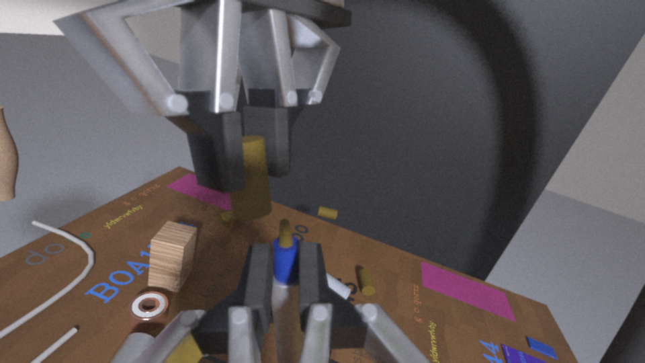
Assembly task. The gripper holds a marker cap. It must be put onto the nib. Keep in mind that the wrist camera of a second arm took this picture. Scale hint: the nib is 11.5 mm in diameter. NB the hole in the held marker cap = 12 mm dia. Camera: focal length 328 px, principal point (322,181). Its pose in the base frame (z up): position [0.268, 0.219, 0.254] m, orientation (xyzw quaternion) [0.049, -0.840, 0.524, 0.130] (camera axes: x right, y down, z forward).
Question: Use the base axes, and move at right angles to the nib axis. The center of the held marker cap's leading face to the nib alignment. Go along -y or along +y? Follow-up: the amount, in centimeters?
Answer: +y, 0.50 cm
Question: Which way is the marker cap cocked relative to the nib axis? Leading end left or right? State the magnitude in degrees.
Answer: right, 2°
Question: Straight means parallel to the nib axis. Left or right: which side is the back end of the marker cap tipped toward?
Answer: Left
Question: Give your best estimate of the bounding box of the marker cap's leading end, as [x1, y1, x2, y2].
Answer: [232, 205, 272, 220]
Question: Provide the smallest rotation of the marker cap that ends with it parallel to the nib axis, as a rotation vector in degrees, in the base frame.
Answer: [-9, -3, 2]
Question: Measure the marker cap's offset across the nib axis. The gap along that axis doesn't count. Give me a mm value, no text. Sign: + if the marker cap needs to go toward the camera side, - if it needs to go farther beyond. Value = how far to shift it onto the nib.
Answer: 6.7
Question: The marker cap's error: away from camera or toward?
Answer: Away from the camera.
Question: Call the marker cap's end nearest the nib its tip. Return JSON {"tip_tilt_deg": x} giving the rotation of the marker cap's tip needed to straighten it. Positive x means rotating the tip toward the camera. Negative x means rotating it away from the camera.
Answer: {"tip_tilt_deg": -9}
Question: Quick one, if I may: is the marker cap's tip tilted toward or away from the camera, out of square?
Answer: Toward
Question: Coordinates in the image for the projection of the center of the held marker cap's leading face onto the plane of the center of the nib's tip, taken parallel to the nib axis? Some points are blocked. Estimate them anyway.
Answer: (252,215)
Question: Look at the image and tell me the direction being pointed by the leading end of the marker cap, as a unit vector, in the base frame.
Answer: [-0.32, 0.16, -0.93]
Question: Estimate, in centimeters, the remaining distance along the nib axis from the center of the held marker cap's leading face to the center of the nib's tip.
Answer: 0.13 cm
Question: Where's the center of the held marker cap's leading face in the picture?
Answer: (252,212)
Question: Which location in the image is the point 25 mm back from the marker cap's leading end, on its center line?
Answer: (243,148)
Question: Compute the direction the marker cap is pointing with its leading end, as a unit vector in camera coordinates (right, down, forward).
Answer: [0.06, 0.95, 0.30]
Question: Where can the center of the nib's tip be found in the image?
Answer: (284,221)
